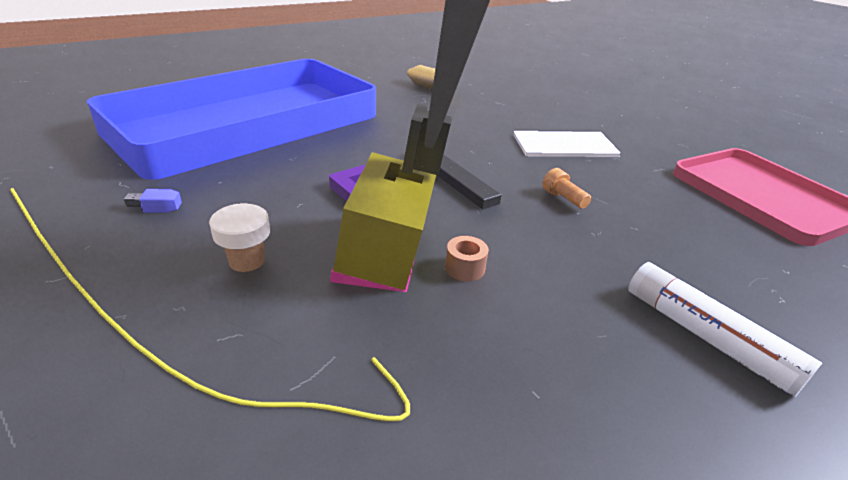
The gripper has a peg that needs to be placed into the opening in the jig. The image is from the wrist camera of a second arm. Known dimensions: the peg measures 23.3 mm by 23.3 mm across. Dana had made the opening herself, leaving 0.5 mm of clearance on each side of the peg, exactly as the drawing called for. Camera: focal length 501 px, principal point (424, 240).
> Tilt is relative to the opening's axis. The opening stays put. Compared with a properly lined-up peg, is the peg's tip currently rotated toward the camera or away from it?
The tip is rotated 3.0° away from the camera.
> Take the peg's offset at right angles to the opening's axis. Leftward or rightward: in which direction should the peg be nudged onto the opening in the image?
Leftward
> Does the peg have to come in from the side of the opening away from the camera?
Yes
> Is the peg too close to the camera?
No.
